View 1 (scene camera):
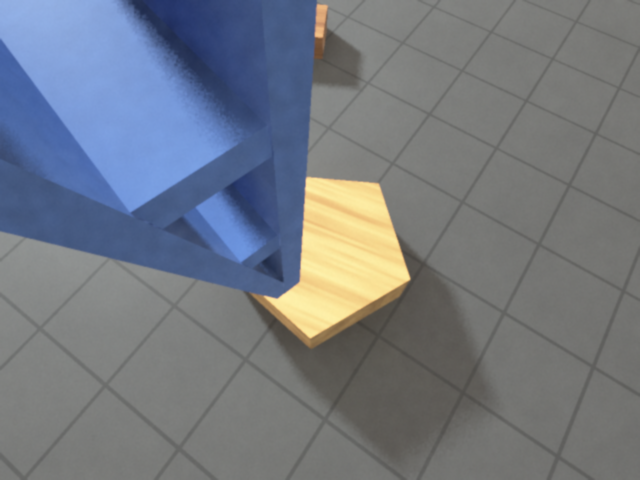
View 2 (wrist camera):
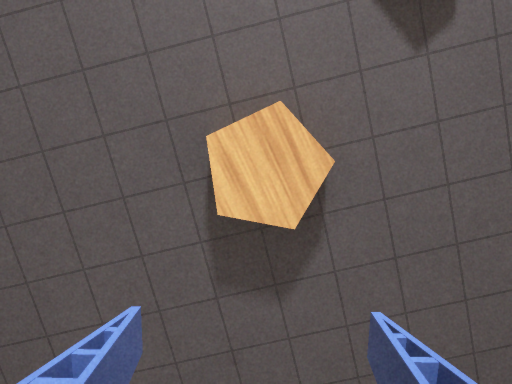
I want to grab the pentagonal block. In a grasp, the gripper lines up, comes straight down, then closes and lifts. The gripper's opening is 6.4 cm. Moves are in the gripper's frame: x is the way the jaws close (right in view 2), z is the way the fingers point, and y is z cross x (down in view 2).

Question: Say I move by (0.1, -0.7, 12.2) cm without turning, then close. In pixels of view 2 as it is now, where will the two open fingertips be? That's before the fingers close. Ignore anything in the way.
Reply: (205, 207) and (314, 209)

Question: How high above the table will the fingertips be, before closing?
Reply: 0.8 cm

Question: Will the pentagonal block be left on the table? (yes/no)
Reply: no

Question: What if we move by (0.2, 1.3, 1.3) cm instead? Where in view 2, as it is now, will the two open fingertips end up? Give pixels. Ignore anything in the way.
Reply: (161, 346) and (361, 350)

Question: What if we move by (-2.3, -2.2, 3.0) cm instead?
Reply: (97, 224) and (282, 228)
